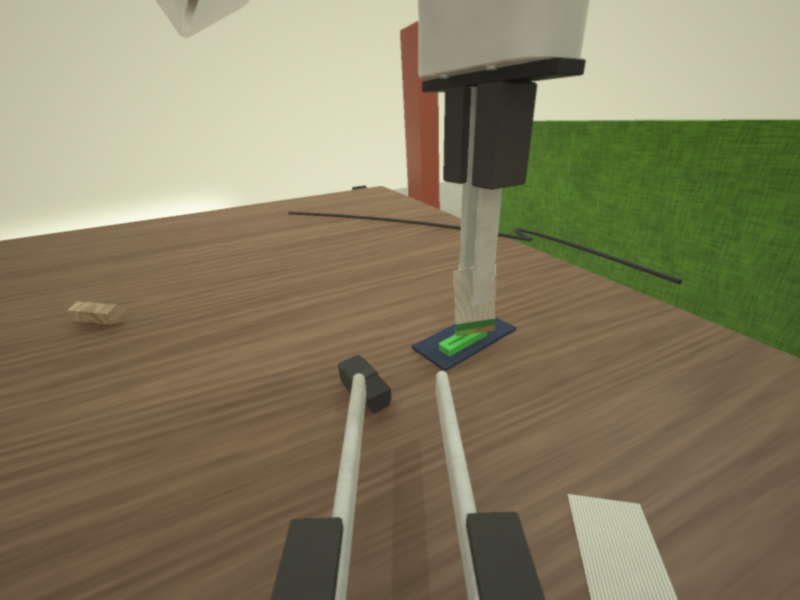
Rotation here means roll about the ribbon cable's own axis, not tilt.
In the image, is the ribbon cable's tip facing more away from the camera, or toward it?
Away
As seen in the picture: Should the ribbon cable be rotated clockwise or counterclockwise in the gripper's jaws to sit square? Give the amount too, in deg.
Counterclockwise, 26 deg
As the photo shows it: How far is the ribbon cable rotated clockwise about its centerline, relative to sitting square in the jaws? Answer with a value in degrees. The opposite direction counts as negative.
+26
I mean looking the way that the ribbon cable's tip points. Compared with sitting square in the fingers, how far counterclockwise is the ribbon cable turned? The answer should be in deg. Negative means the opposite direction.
-26
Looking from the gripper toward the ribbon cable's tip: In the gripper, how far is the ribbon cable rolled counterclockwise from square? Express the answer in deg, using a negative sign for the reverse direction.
-26
